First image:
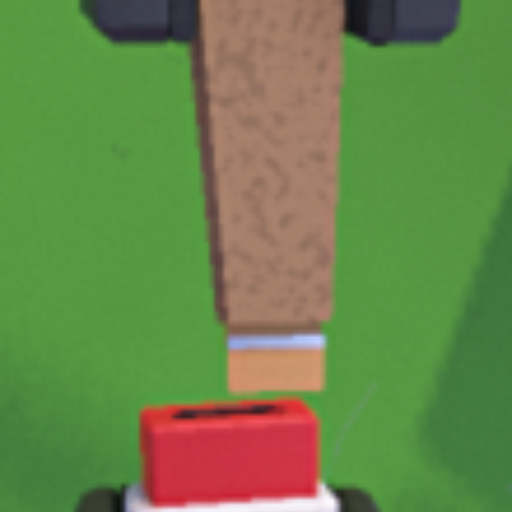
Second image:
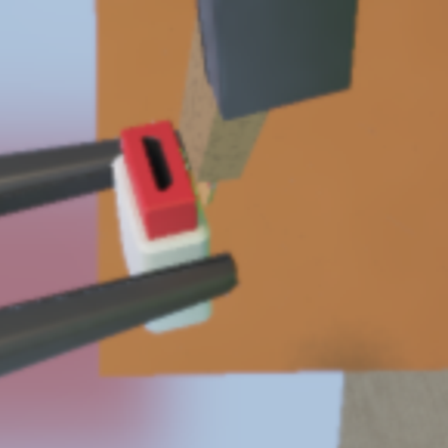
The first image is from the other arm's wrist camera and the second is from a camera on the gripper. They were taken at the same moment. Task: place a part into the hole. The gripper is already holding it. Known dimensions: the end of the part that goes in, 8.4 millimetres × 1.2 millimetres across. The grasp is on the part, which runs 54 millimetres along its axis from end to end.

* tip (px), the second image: (200,182)
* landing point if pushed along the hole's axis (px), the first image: (275,395)
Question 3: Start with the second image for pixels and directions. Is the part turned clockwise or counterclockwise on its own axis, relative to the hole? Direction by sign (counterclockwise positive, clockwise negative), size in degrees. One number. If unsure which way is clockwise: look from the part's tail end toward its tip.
0
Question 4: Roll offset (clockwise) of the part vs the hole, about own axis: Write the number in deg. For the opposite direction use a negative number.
0
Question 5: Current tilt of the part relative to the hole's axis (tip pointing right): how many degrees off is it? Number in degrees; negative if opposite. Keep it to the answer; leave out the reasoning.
-12
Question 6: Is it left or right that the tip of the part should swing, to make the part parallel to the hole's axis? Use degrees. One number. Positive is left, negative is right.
-12
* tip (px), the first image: (274,391)
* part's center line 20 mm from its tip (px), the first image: (268,160)
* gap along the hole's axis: 0.3 mm
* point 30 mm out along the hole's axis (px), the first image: (220,51)
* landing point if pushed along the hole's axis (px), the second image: (200,184)
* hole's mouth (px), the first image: (228,411)
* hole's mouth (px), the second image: (157,162)
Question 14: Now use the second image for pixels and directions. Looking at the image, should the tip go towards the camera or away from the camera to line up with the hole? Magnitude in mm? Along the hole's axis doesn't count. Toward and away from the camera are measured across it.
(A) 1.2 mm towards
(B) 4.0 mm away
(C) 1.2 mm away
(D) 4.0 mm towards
B
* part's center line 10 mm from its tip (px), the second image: (214,132)
